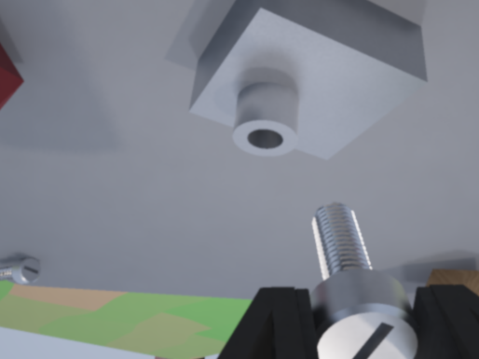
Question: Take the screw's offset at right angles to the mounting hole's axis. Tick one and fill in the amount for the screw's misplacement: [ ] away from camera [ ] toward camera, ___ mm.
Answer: Toward camera, 18.8 mm
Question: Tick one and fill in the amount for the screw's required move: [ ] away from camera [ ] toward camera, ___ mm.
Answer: Away from camera, 18.8 mm
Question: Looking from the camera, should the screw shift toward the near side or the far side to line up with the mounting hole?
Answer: Far side
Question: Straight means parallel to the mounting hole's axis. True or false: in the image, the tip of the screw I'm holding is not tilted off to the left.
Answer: False
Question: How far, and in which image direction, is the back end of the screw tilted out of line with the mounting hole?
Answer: 6.0° to the right
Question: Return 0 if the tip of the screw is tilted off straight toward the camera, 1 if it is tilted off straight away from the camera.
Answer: 1
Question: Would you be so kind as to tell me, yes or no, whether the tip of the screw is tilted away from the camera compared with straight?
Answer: Yes
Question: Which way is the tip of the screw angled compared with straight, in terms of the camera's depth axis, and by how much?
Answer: Away from the camera, 31.1°
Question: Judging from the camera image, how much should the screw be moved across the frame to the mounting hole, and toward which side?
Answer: 15.4 mm toward the left
